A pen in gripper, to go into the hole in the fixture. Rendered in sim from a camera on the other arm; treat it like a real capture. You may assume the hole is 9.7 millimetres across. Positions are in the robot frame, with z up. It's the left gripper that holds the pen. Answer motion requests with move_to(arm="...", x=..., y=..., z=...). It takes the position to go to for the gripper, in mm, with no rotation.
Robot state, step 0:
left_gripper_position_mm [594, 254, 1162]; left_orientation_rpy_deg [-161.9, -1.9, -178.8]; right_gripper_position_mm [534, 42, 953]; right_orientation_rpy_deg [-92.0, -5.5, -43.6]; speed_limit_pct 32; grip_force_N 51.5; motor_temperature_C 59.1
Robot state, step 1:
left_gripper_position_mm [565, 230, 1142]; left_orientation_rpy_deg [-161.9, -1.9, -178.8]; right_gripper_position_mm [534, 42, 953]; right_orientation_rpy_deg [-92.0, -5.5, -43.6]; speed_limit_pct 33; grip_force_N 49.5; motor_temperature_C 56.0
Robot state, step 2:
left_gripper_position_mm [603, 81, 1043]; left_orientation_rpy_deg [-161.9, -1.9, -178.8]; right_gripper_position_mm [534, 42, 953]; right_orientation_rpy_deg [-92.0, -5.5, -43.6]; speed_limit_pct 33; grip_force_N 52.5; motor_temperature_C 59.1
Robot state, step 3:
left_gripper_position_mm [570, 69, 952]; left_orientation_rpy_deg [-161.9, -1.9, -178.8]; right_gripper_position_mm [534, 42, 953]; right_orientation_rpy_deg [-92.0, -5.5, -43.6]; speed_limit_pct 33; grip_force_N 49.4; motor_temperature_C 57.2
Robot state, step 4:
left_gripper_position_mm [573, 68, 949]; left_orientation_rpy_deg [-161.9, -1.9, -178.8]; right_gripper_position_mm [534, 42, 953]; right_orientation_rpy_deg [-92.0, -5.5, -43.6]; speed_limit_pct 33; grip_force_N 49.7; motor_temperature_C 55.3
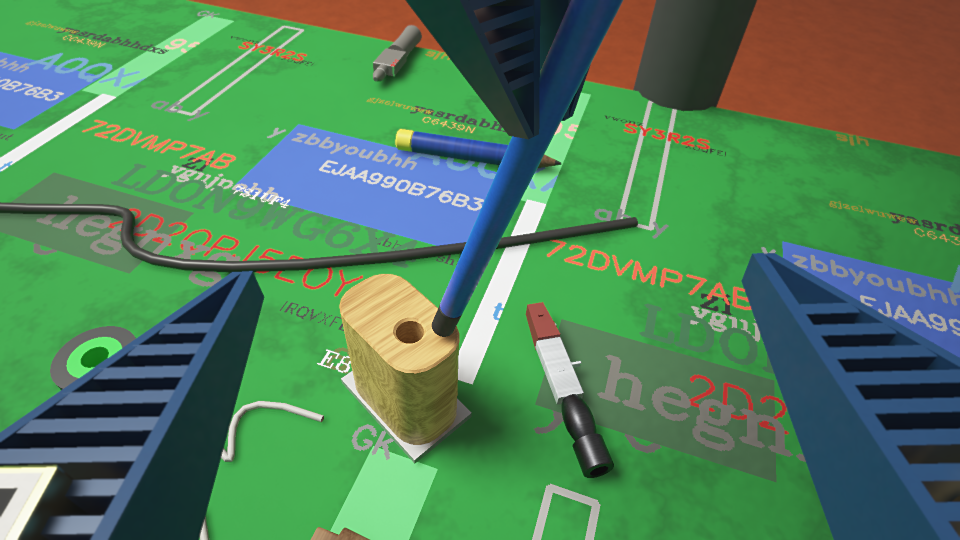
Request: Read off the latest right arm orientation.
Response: [-92.0, -5.5, -43.6]

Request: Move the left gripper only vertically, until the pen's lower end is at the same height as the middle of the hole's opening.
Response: move_to(arm="left", x=573, y=68, z=947)

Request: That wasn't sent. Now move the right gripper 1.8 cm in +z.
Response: move_to(arm="right", x=534, y=42, z=971)
